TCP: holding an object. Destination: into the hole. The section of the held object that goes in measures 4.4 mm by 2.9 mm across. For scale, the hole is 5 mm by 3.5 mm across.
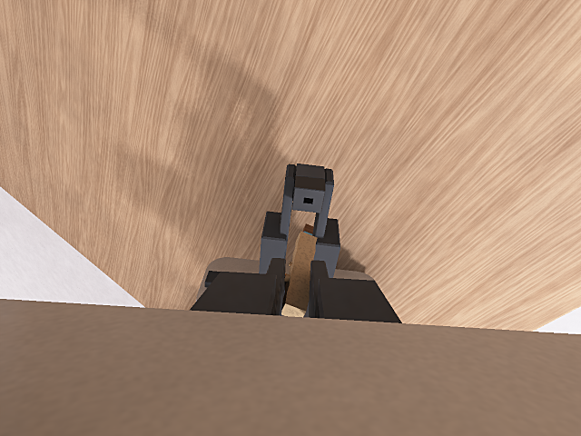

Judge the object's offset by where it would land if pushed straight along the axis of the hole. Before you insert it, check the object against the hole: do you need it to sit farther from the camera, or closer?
Closer
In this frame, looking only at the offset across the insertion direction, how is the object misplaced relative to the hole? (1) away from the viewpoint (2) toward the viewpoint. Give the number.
1
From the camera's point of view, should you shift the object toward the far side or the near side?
The near side
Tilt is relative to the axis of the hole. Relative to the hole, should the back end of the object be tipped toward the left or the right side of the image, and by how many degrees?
Toward the right side, 5 degrees
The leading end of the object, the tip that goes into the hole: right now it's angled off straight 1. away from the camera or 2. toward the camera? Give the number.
1
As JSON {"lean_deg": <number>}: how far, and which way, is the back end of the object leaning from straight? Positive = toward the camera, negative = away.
{"lean_deg": 8}
